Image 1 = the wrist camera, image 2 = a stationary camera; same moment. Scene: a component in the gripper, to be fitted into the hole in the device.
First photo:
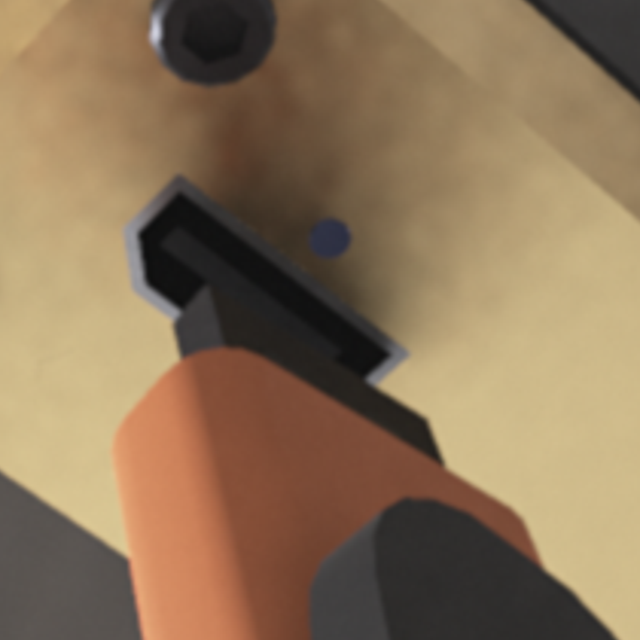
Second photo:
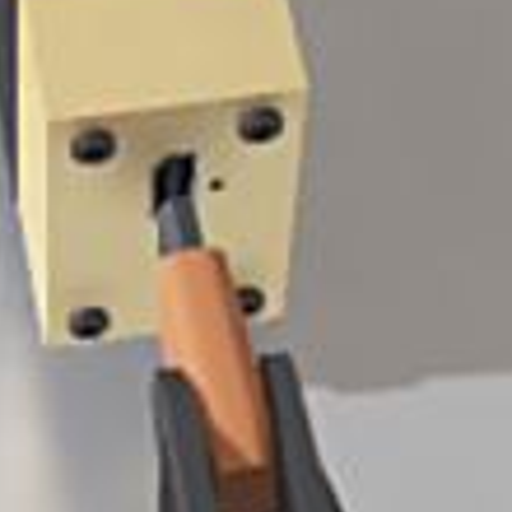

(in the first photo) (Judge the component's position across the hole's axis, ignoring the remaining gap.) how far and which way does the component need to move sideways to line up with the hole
1 mm left

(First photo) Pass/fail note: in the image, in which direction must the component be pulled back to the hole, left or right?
Left

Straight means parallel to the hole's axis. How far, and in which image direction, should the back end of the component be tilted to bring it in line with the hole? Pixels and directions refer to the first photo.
4° to the left

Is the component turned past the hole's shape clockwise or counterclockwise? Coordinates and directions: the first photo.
counterclockwise

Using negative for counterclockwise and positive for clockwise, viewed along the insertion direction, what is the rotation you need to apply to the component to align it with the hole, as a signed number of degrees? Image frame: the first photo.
+4°

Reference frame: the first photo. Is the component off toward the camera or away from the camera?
away from the camera

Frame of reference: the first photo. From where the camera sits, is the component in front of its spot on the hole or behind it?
behind

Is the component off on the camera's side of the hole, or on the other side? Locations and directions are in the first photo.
the other side
